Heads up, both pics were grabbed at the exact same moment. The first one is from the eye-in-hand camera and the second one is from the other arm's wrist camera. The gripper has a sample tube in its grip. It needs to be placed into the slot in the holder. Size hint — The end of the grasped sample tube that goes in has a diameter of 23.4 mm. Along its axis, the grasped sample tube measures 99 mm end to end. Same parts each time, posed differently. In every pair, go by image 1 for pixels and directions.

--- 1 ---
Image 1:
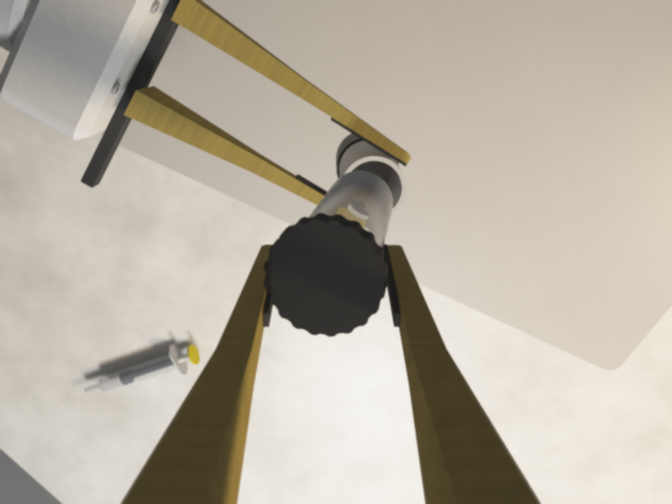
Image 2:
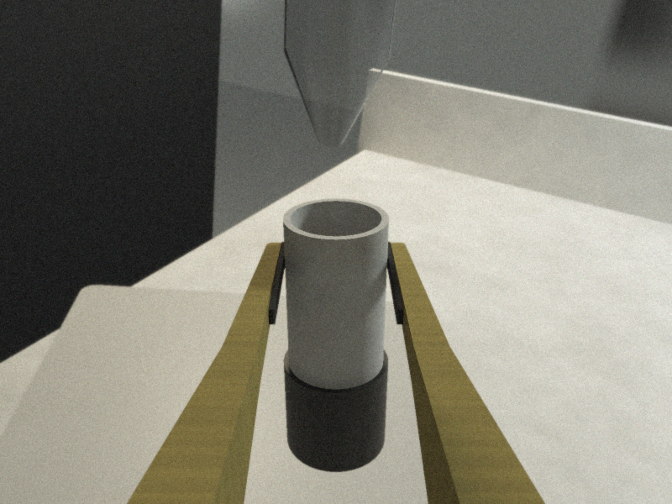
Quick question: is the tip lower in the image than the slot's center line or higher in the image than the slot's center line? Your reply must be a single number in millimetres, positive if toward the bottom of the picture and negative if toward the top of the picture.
-4.2

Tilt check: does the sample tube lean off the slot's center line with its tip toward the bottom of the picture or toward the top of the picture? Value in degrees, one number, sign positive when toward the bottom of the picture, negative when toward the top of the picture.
1

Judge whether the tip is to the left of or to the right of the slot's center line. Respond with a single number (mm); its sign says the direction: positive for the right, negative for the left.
-4.4
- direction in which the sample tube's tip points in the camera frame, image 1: [0.15, -0.30, 0.94]

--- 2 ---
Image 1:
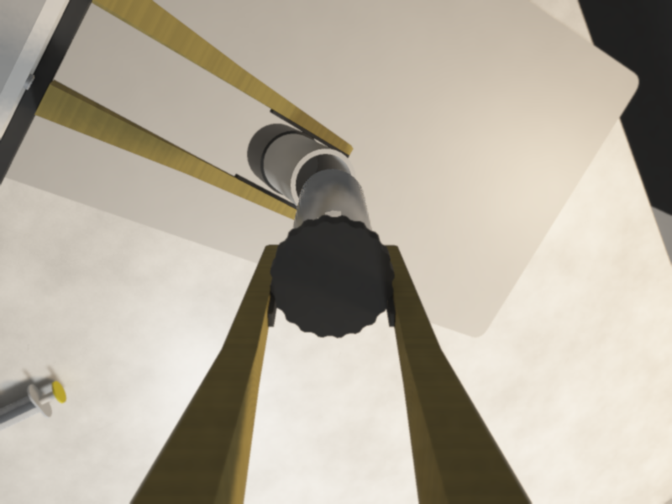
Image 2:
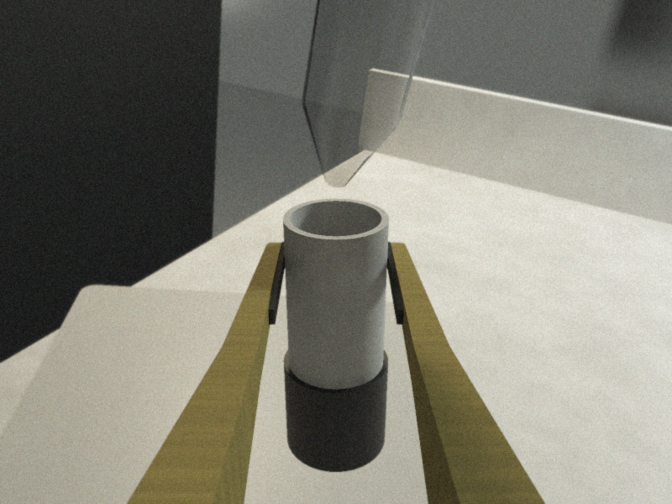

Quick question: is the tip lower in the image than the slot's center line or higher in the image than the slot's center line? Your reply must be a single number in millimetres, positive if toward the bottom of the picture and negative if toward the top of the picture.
-0.1

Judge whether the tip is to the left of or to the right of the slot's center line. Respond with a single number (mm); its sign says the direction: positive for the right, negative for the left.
-0.2
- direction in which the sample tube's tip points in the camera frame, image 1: [-0.01, -0.32, 0.95]

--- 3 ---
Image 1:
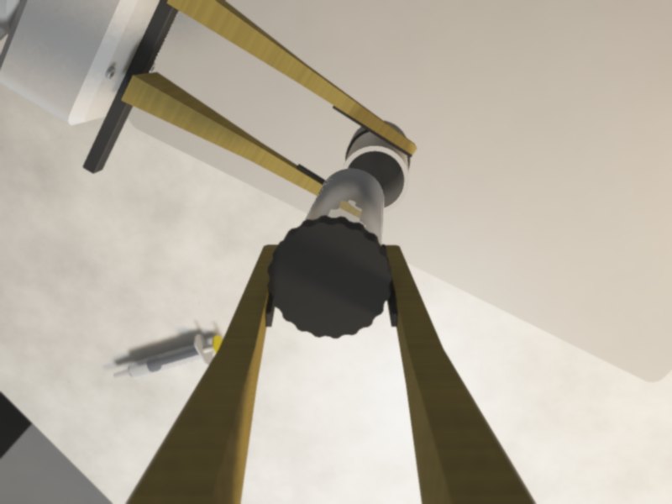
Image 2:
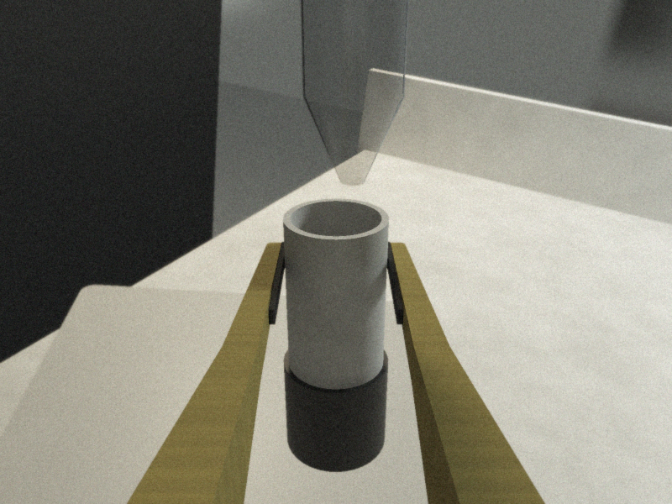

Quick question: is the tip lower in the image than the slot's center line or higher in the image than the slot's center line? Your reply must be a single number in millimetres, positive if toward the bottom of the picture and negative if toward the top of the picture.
0.4

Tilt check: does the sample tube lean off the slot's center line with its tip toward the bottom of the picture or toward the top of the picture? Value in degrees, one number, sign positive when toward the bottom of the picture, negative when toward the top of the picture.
0

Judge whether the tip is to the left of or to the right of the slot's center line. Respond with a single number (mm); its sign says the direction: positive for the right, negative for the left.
-7.1
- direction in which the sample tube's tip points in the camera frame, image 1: [0.09, -0.32, 0.94]

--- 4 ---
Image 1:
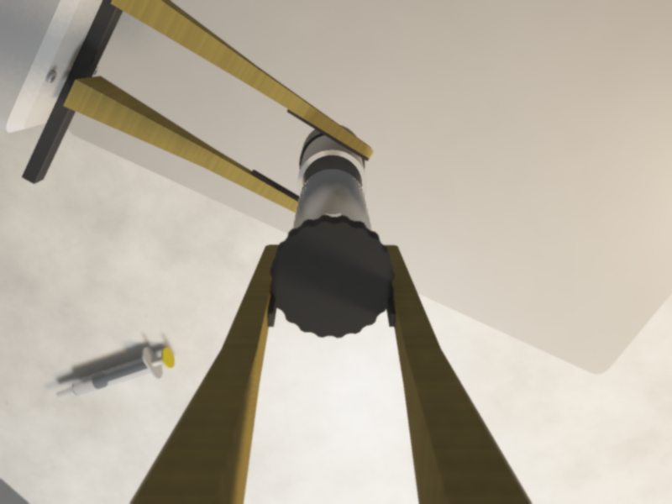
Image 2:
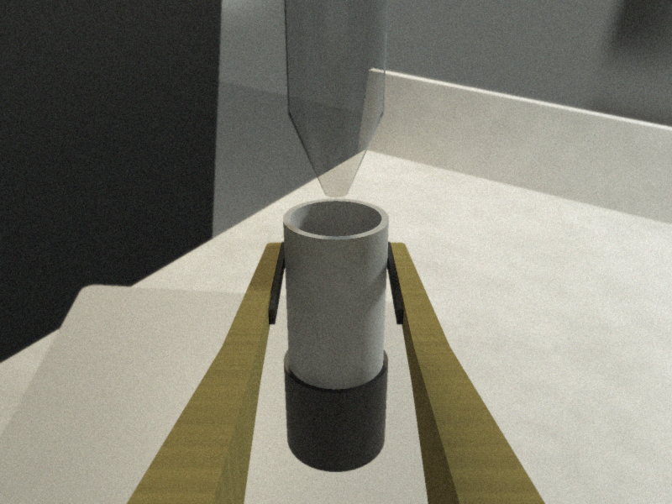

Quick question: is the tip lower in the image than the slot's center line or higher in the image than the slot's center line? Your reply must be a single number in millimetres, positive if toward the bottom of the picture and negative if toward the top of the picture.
0.0

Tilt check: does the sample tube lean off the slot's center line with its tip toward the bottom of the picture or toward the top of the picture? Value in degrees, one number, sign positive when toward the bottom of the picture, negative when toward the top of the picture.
0

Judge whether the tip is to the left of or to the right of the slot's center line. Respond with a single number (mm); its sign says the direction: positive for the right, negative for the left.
0.0
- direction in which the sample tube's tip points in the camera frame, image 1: [-0.01, -0.32, 0.95]

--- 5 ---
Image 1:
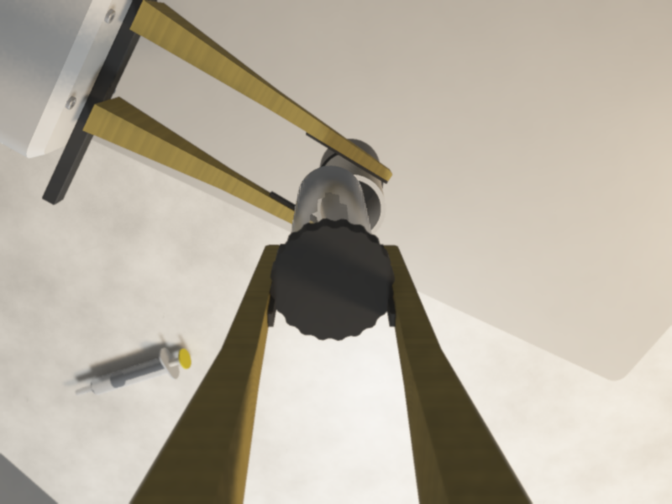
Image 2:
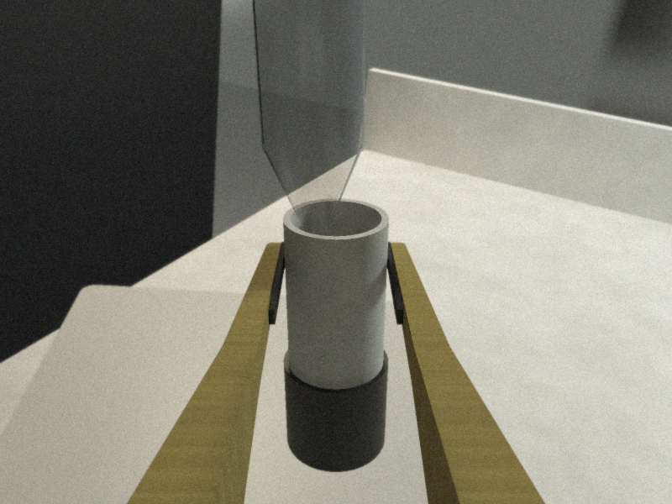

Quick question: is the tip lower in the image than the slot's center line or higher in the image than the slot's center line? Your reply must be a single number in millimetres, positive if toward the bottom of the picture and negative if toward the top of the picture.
-10.6

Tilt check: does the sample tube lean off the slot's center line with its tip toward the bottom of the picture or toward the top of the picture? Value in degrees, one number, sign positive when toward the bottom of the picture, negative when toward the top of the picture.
0

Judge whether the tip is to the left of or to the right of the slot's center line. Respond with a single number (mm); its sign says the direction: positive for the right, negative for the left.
-8.1
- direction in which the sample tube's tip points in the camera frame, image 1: [-0.01, -0.34, 0.94]

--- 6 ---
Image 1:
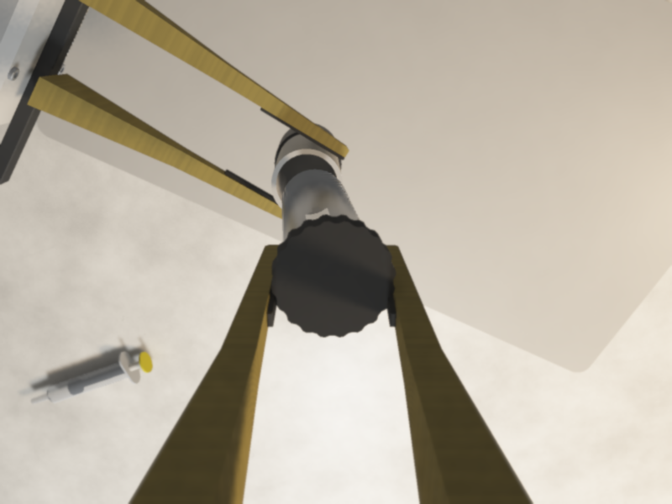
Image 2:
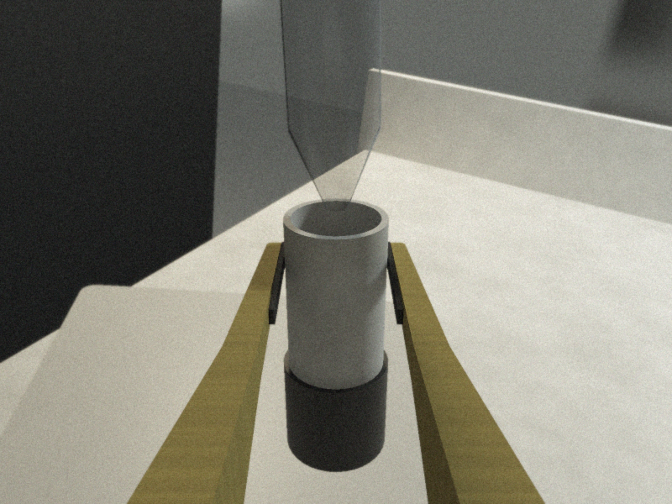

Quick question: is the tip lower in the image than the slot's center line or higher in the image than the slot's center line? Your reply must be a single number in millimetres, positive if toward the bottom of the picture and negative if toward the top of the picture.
1.4

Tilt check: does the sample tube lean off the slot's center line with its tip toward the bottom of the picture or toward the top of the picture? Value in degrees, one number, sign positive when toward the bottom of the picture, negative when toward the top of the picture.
0

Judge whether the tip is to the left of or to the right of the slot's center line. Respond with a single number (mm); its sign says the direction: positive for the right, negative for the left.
1.7
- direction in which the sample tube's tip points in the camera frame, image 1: [-0.09, -0.31, 0.95]
